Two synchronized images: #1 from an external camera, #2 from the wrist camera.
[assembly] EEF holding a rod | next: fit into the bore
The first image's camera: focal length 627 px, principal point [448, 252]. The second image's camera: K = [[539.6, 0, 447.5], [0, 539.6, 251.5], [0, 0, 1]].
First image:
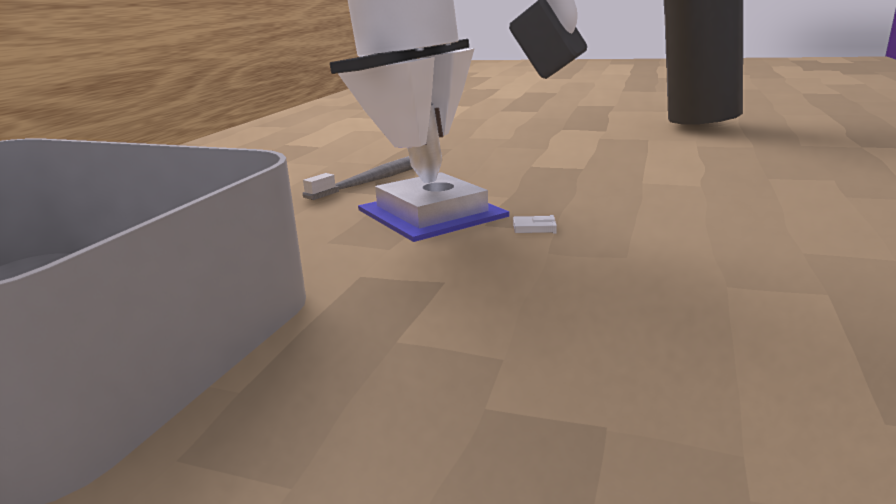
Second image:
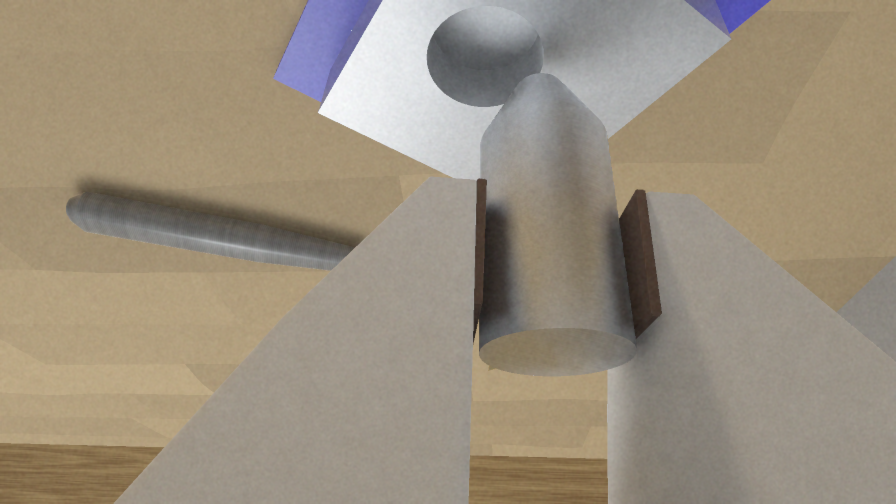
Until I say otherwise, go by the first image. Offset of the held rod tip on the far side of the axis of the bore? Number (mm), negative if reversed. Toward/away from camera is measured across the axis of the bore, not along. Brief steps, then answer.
The first image: tip at [429, 181], bore at [438, 186]
The second image: tip at [538, 91], bore at [484, 60]
Let g be the gap along the axis, d the offset away from the first image's camera, and s the offset to the right in the first image
s ≈ -5.3 mm
In the first image it looks 3.8 mm out along the axis: 0.96 g + 0.29 d = 3.8
In the second image it looks 9.4 mm across the axis (right is positive): -0.91 d - 0.41 s = 9.4
Solving: g = 6.4 mm, d = -7.9 mm
So: -7.9
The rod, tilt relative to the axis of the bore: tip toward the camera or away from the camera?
Toward
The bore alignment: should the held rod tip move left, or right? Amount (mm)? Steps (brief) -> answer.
Tip at [429, 181], bore at [438, 186]
Gap along the axis ≈ 6.3 mm
Pushed straight in, it lands at [430, 190]
Its miss has a component of 8.3 px left
Scale that way ≈ 1.56 px/mm
Offset = 8.3 / 1.56 = 5.3 mm
So: 5.3 mm right
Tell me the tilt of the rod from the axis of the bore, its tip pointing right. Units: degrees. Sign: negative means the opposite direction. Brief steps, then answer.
Tip at [429, 181]
20 mm back along its center line: [424, 150]
If it were straight, that would be at [428, 149]
The difference has a component of 3.5 px left
At about 1.62 px/mm, that's 3.5 / 1.62 = 2.2 mm
Its rear end leans asin(2.2 / 20) = 6° that way, so its tip points right
So: 6
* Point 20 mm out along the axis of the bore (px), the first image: [436, 156]
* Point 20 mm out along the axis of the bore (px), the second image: [482, 139]
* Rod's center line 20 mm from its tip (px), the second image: [545, 187]
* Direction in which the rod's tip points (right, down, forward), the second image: [0.03, -0.88, 0.48]
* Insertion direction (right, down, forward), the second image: [0.05, -0.82, 0.57]
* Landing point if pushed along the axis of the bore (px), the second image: [537, 68]
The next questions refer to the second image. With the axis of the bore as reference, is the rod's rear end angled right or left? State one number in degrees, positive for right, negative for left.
0
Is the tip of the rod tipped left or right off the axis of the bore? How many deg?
0 degrees
